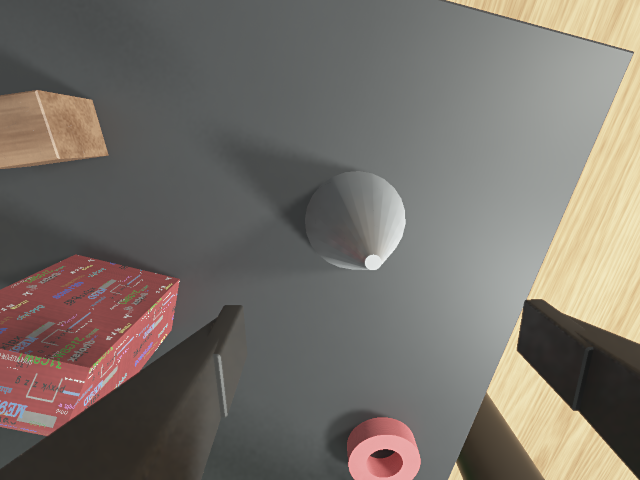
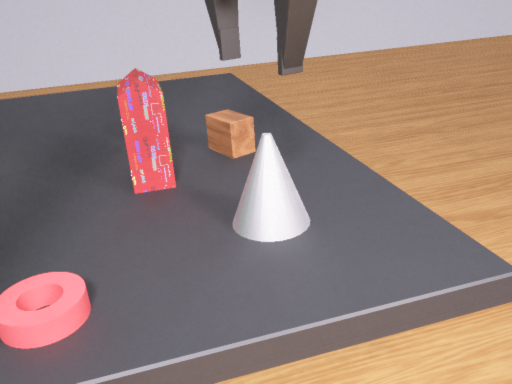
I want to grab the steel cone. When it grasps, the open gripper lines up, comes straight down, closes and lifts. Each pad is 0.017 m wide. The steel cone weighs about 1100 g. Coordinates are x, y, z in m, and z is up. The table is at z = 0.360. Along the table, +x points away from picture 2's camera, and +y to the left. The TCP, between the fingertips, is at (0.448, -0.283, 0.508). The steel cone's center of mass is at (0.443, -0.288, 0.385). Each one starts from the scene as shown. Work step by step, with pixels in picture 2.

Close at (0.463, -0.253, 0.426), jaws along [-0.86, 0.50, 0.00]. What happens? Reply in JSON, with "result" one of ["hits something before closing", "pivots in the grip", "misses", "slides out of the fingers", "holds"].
Open fingertips: (201, 169) and (254, 137)
Their height above the table: 0.066 m
Way in: clear.
Between the pads: nothing. They close 0.019 m to the side of it.
Answer: {"result": "misses"}

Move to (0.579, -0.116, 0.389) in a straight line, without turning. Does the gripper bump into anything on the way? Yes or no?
Path of the gripper's tip: (257, 65) to (125, 155)
Height above the table: 0.148 m to 0.029 m
After 0.099 m, a finger hits the carton at (162, 92).
Answer: Yes

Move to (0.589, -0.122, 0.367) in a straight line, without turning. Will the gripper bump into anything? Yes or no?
Path of the gripper's tip: (257, 65) to (134, 168)
Height above the table: 0.148 m to 0.007 m
After 0.109 m, a finger hits the carton at (161, 90).
Answer: Yes
